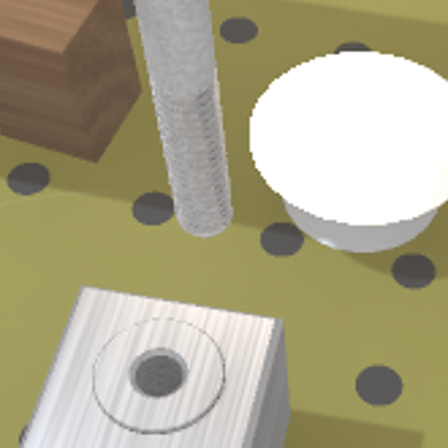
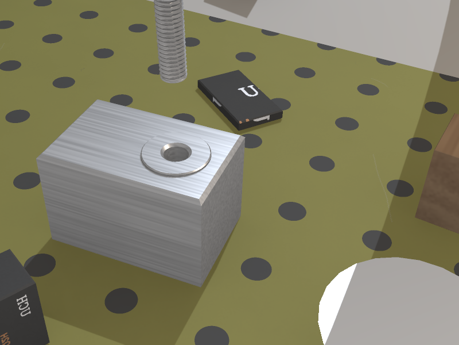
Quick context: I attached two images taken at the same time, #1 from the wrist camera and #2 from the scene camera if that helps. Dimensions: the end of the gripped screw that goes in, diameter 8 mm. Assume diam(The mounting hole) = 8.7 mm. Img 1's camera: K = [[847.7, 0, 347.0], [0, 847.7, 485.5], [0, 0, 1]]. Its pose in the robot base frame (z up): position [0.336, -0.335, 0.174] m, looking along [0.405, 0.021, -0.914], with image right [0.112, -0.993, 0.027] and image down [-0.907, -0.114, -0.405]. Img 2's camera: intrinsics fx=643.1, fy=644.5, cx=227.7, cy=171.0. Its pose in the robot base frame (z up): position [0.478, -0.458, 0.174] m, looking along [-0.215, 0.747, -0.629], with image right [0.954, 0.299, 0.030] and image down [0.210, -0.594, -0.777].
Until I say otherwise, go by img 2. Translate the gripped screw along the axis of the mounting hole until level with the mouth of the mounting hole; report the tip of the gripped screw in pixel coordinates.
[176, 176]
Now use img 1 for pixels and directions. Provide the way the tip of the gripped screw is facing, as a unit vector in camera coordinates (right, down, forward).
[-0.05, 0.38, 0.93]
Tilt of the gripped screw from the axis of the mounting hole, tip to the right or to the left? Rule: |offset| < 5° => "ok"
ok
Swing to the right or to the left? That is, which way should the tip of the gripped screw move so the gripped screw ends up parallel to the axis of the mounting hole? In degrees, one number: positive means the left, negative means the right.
-1
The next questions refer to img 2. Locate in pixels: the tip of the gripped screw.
[173, 76]
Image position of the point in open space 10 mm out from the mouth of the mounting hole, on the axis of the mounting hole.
[175, 127]
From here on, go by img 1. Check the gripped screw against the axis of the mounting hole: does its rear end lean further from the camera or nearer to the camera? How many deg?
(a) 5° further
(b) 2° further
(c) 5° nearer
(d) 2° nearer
d
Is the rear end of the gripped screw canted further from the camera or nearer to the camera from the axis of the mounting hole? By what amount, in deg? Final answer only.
2° nearer
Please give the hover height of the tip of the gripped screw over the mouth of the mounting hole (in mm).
37
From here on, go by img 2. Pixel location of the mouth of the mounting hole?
[176, 151]
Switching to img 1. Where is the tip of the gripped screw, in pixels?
[204, 216]
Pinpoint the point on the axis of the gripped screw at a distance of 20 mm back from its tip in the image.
[187, 105]
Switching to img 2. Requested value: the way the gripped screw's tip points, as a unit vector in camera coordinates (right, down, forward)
[0.01, 0.77, 0.64]
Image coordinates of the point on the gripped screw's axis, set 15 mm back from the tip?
[170, 29]
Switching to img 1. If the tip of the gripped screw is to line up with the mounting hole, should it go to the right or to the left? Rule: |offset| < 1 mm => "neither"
left
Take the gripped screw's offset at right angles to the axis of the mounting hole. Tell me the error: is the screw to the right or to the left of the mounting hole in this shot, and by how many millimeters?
To the right, 13 millimeters
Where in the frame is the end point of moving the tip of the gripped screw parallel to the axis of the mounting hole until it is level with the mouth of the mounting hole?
[230, 357]
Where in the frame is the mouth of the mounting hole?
[158, 372]
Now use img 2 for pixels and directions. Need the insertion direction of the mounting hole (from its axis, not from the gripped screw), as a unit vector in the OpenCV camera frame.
[-0.03, 0.78, 0.63]
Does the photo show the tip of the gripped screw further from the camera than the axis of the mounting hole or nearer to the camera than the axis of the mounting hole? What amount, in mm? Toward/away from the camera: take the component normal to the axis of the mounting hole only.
13 mm nearer
